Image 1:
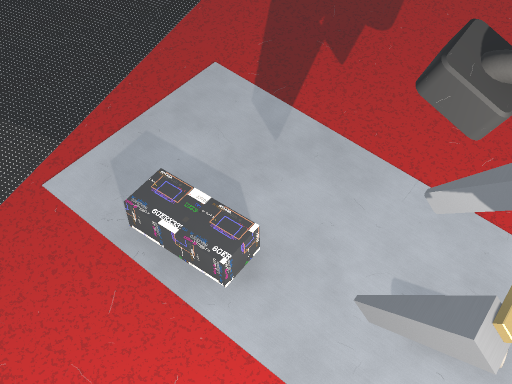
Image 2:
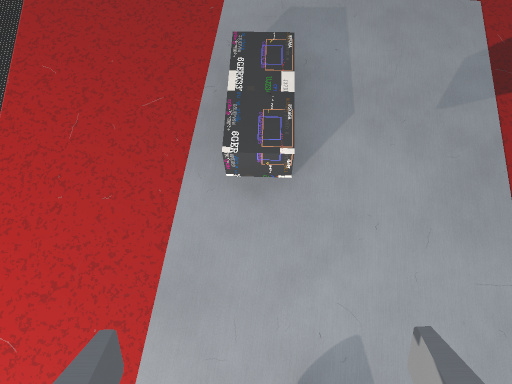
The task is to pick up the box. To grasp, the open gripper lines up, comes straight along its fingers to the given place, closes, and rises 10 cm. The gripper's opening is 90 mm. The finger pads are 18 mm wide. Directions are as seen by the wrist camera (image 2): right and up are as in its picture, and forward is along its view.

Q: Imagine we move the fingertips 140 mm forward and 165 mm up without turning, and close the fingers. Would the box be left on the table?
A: Yes

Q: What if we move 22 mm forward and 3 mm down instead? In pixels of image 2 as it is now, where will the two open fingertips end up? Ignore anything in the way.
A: [141, 332] and [386, 329]
